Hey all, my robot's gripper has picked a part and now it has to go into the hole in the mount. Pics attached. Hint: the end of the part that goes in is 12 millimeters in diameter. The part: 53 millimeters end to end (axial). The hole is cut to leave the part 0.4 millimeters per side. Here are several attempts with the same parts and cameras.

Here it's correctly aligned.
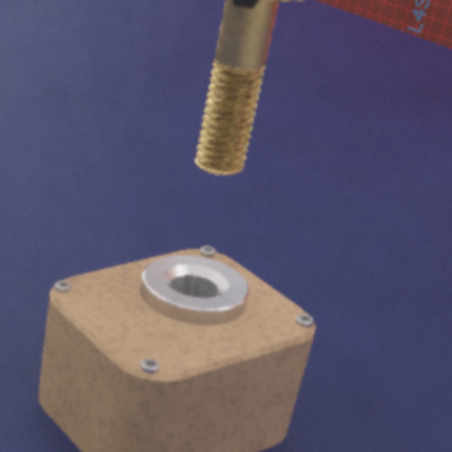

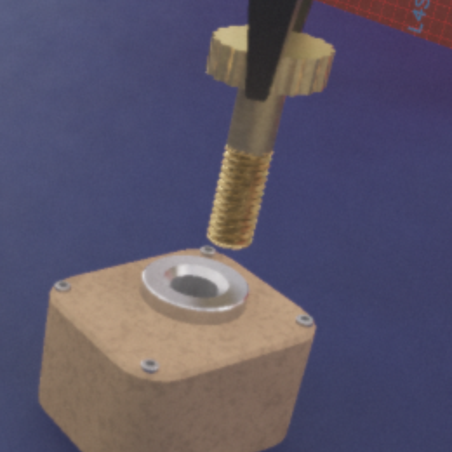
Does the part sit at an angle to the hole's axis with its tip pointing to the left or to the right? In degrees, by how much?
0°
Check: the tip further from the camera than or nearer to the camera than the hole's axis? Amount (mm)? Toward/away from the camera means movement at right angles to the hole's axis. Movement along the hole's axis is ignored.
further, 11.0 mm
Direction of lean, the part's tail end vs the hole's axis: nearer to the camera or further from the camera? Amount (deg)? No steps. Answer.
further, 3°
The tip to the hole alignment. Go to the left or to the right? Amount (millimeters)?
left, 6.2 mm
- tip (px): (228, 239)

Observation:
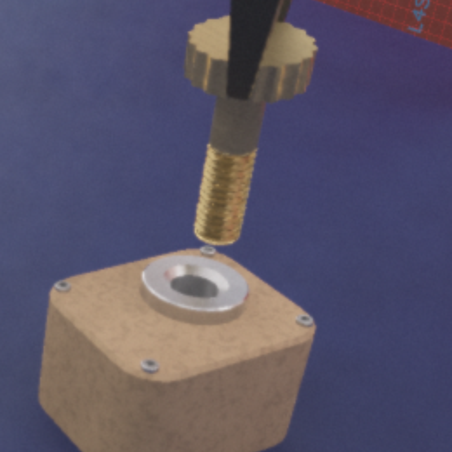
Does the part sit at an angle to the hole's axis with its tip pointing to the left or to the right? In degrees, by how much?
right, 1°
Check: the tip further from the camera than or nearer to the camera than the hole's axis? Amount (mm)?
further, 5.6 mm
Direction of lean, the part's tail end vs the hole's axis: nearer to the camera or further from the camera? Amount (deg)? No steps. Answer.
nearer, 6°
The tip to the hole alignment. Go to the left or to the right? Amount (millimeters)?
left, 2.7 mm
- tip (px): (216, 233)

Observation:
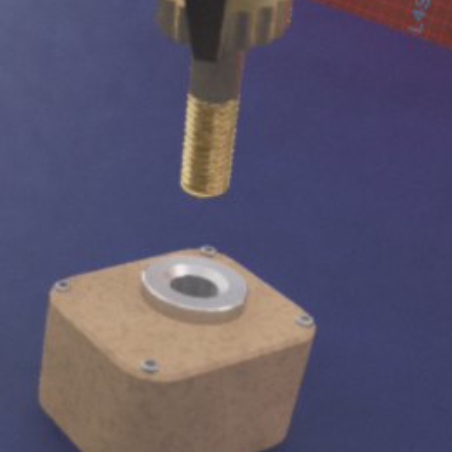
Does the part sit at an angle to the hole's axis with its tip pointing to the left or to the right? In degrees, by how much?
right, 4°
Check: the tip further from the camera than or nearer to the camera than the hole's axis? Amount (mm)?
further, 1.2 mm
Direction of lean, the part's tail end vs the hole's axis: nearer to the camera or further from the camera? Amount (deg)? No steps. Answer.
nearer, 11°
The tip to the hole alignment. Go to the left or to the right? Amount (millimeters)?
right, 2.5 mm
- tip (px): (204, 184)

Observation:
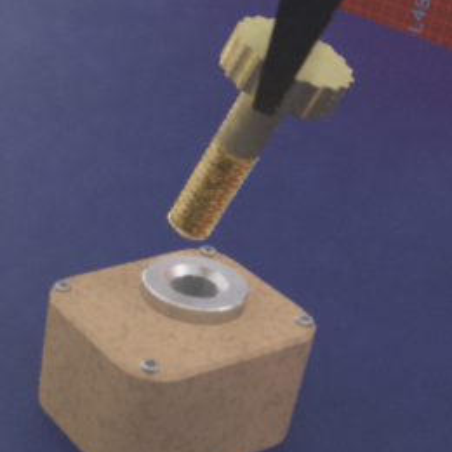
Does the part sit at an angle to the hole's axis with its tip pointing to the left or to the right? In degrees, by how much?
left, 18°
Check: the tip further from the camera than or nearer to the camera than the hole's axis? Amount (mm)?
further, 4.2 mm
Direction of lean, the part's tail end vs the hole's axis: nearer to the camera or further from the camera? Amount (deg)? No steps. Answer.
nearer, 5°
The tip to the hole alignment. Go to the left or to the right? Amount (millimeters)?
right, 4.7 mm
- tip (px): (187, 225)

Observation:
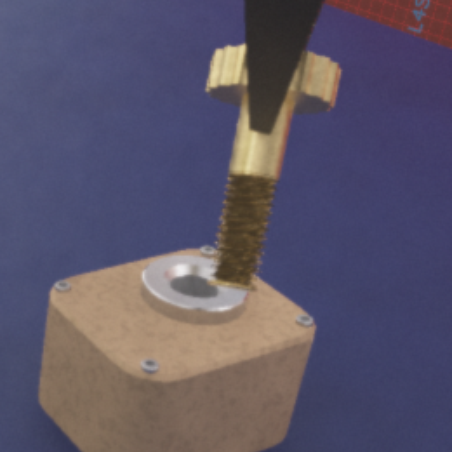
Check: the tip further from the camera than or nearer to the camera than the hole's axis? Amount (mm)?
nearer, 25.4 mm
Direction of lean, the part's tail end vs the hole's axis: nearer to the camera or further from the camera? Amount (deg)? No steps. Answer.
further, 32°
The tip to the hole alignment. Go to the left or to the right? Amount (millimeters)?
left, 8.7 mm
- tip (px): (231, 288)
